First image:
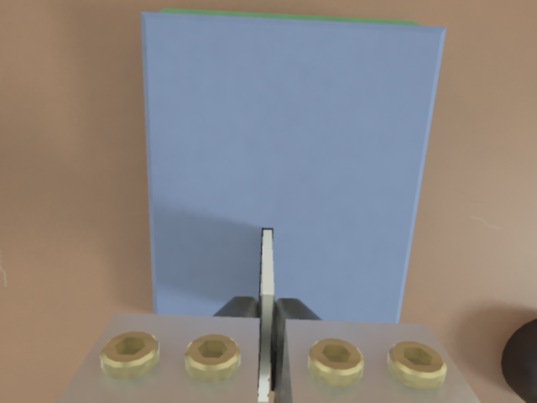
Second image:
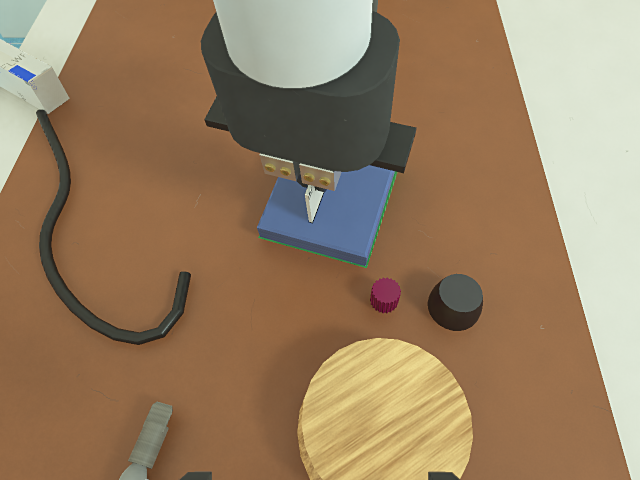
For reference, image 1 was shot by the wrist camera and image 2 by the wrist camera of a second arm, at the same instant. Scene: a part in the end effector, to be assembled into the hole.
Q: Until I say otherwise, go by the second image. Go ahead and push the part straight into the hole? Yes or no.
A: Yes. It's lined up and straight, so slide it straight in.
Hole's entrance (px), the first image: (265, 271)
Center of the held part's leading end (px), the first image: (265, 272)
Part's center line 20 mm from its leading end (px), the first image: (265, 314)
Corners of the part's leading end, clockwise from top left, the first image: (263, 229), (271, 229), (267, 311), (259, 311)
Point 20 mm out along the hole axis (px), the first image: (265, 314)
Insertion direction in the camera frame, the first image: [-0.01, -0.29, 0.96]
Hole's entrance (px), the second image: (316, 205)
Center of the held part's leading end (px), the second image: (316, 205)
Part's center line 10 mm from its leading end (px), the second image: (315, 197)
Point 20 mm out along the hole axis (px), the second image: (314, 188)
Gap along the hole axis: 0 mm
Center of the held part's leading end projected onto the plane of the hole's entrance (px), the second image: (316, 205)
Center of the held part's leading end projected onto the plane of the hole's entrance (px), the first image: (265, 271)
